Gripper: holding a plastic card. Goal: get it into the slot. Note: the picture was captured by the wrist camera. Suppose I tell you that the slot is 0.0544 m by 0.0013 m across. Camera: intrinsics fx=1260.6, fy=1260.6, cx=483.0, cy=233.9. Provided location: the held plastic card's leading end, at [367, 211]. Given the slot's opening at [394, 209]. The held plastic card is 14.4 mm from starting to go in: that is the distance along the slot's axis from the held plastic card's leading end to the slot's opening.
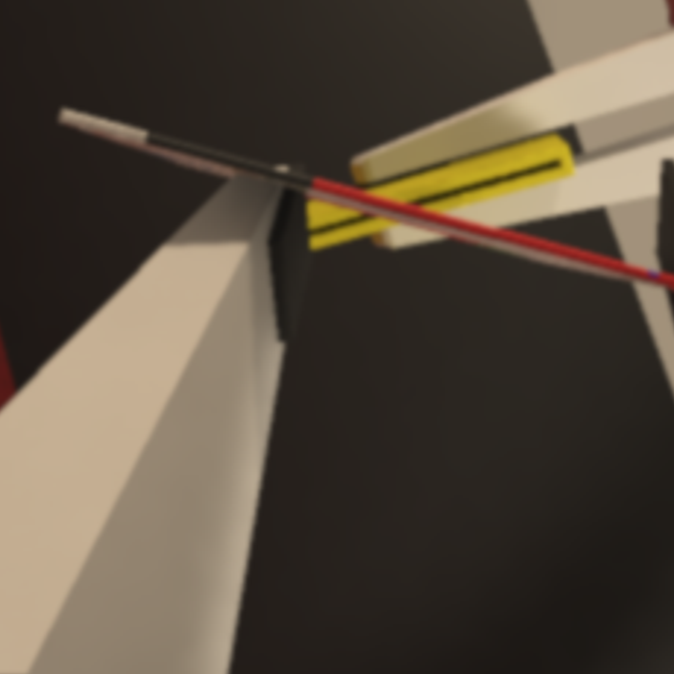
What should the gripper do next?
Tilt the plastic card's tail end 7° to the left and 6° toward the bottom of the picture, pivoting on its tip. Twist it 31° anticlockwise, as seen from its tail end. Move the plastic card 2.9 mm to the right and 1.3 mm toward the bottom of the picture. Then slide it straight in.

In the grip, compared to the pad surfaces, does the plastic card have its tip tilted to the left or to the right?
Left

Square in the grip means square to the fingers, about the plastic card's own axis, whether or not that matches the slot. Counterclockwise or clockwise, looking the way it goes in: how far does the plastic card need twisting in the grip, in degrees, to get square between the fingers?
counterclockwise, 16 degrees

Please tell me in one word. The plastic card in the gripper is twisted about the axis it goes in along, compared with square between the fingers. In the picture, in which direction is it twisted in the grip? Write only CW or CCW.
CW

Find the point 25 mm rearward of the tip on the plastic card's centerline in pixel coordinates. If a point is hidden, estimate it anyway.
[373, 210]

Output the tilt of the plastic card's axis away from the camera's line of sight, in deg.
2

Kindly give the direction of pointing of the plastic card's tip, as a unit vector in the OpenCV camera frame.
[-0.12, -0.02, 0.99]

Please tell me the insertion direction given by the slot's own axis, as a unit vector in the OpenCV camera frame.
[0.01, -0.12, 0.99]

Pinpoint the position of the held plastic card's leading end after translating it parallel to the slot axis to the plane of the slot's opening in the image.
[376, 201]

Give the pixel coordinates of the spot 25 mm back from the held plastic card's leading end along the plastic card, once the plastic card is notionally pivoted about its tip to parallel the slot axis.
[347, 231]
